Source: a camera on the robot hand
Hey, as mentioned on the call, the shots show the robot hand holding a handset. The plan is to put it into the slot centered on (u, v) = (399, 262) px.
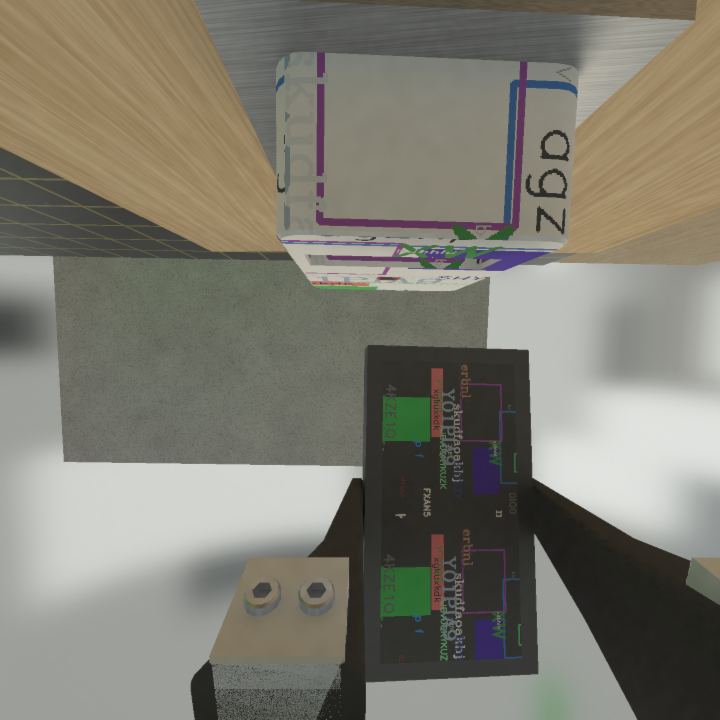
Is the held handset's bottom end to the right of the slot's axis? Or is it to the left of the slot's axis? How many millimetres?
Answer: 15.3 mm right

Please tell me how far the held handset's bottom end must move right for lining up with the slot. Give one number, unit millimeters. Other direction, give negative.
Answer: -15.3

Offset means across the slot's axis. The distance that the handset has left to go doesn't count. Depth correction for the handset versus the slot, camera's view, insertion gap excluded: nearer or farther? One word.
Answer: nearer

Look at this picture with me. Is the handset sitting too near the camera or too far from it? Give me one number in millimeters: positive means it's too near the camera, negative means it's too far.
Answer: -5.9 mm

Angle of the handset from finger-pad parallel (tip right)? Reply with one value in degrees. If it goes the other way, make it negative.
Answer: 1.1

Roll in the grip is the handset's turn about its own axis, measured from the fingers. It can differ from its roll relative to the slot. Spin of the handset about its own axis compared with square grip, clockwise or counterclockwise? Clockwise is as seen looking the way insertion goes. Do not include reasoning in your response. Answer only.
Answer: Clockwise

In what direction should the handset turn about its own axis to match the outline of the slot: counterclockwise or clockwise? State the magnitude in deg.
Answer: 2.6° counterclockwise

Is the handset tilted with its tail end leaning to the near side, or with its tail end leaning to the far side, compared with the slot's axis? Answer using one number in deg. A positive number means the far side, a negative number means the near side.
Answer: -10.0

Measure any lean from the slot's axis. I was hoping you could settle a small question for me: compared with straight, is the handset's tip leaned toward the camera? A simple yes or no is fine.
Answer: No

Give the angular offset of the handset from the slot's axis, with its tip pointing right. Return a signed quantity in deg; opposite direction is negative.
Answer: -1.7

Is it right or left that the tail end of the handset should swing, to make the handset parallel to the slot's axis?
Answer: Left
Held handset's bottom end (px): [444, 349]
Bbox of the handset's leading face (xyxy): [364, 344, 528, 353]
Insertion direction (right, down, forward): [0.02, -1.00, -0.08]
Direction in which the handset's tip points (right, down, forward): [0.02, -0.99, 0.10]
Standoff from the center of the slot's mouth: 27.6 mm
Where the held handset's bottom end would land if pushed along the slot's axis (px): [447, 265]
